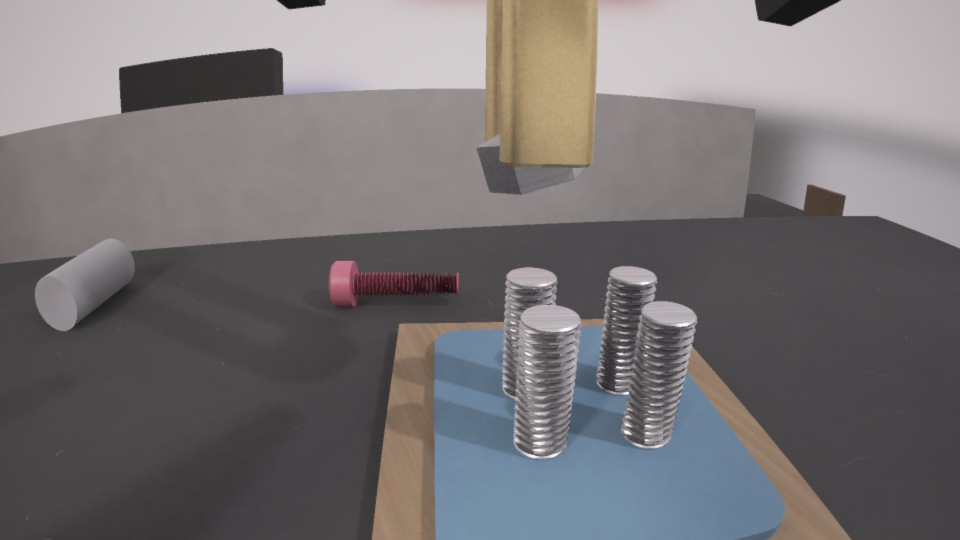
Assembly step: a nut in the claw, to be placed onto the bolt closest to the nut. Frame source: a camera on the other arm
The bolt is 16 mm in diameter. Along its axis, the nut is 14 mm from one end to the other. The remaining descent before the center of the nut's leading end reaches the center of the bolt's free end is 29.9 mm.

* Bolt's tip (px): (531, 275)
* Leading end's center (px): (539, 178)
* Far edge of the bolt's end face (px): (532, 267)
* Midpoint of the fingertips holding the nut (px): (532, 155)
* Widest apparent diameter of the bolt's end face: 48 px
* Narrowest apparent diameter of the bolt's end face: 17 px
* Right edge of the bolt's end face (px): (555, 277)
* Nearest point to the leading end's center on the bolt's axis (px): (536, 177)
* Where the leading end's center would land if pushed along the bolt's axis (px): (534, 276)
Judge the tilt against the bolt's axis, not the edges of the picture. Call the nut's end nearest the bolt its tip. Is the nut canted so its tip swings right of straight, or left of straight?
Right
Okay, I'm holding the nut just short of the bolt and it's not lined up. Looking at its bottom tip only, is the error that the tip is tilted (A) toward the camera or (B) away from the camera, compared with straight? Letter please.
B
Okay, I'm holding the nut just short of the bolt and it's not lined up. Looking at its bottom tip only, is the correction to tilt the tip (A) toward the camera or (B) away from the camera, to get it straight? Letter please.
A
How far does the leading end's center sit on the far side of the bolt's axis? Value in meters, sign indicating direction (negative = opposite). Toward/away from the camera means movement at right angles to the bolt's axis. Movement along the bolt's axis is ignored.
-0.0003
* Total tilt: 17°
